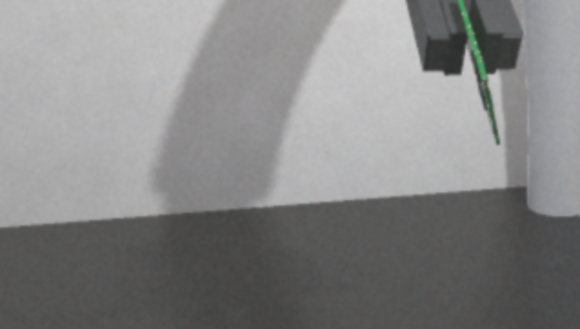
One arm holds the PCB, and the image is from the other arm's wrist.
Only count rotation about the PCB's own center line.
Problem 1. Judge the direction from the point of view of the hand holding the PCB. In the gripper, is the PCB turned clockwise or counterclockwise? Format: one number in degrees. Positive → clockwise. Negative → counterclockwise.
+17

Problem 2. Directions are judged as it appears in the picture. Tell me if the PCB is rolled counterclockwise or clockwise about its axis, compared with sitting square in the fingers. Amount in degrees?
counterclockwise, 17°

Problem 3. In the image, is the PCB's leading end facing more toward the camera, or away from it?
toward

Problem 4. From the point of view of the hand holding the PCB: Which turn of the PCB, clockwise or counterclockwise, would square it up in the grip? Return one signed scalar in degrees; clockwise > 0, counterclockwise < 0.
-17
